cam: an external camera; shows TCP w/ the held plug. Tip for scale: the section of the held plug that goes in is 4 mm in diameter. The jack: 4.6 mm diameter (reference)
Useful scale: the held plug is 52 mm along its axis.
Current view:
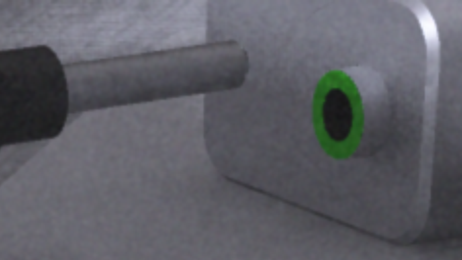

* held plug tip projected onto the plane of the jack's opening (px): (341, 50)
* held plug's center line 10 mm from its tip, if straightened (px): (133, 77)
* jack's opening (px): (337, 114)
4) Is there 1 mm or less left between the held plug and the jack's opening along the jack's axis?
no
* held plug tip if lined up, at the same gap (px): (237, 129)
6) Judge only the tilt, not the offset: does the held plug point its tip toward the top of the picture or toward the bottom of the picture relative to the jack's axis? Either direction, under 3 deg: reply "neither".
neither
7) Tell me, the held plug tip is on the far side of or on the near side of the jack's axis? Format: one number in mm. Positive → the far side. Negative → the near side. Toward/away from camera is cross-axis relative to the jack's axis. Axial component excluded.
-1
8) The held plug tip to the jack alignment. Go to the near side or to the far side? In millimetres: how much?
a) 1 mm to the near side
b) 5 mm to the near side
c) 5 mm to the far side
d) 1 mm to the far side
d
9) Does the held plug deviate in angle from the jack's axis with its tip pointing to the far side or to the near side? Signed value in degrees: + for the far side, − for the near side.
0
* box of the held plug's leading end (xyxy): [231, 46, 249, 80]
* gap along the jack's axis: 10 mm
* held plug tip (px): (240, 63)
